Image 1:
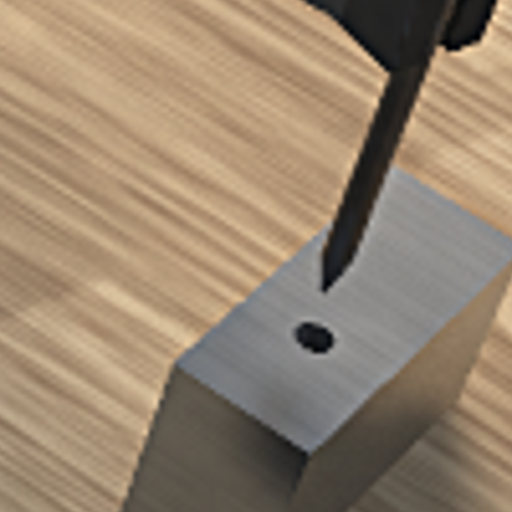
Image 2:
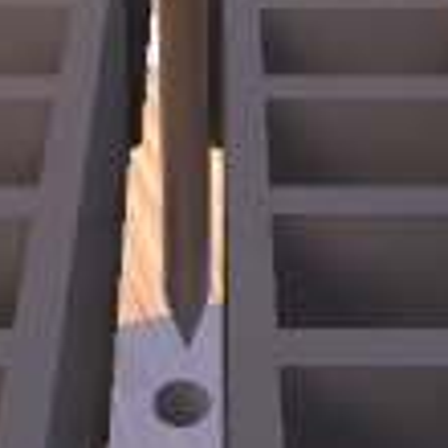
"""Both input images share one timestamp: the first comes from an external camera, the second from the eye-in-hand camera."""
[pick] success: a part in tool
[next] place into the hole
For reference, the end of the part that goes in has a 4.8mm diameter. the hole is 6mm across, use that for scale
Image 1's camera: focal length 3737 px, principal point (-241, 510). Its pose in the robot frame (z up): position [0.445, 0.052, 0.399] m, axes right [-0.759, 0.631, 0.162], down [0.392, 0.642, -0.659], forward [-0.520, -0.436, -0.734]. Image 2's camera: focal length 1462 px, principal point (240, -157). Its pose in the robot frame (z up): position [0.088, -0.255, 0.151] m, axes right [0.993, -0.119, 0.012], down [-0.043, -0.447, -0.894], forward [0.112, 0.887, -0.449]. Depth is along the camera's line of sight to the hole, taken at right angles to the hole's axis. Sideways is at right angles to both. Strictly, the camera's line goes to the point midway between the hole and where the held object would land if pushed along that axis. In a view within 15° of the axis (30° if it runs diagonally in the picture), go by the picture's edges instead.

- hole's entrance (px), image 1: (314, 337)
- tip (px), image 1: (323, 291)
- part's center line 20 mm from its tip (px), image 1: (363, 189)
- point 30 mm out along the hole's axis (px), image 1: (373, 186)
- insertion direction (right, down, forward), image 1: [-0.16, 0.66, 0.73]
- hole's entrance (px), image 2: (181, 403)
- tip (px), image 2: (186, 345)
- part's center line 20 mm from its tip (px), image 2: (185, 182)
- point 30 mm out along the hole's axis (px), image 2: (179, 165)
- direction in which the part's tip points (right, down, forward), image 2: [-0.01, 0.89, 0.45]
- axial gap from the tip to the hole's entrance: 8.8 mm
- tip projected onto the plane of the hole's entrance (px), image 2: (187, 410)
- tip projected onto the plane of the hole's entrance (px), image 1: (306, 334)
